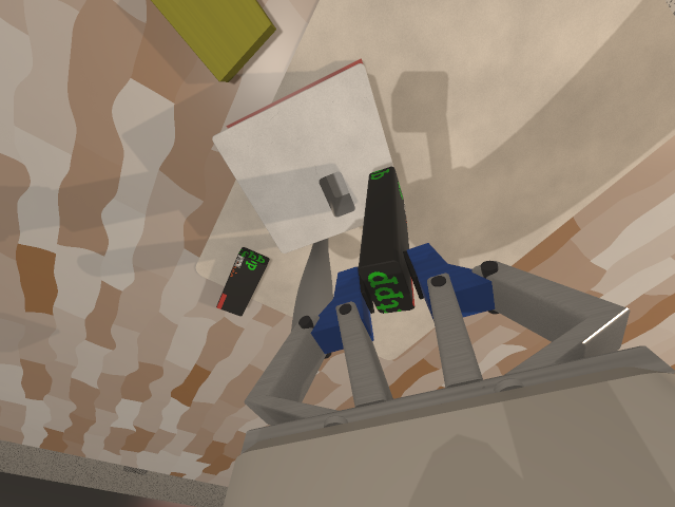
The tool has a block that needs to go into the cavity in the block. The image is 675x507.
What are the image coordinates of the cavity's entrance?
(337, 195)
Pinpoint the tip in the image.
(387, 191)
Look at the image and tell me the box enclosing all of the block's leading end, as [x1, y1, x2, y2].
[367, 165, 406, 213]
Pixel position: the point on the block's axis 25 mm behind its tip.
(387, 214)
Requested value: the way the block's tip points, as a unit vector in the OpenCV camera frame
[0.14, -0.67, 0.73]
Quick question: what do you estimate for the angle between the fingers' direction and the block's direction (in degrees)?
12.8
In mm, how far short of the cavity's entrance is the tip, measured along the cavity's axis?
17.3 mm
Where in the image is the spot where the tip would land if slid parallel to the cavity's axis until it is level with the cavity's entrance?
(383, 182)
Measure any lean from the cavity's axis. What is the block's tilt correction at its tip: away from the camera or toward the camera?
The tip needs 7.7° away from the camera.
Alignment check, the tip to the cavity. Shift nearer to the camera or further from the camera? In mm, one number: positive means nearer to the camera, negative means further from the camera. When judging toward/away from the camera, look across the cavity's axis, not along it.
-0.8
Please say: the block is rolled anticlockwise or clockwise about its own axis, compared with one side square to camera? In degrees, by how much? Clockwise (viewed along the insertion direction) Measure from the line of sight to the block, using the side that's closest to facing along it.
15.6 deg anticlockwise
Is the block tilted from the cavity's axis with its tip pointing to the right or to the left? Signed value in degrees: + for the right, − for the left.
10.3
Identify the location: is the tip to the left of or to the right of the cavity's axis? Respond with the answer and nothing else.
Right
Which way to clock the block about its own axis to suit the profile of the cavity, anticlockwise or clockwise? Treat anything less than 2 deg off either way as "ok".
ok
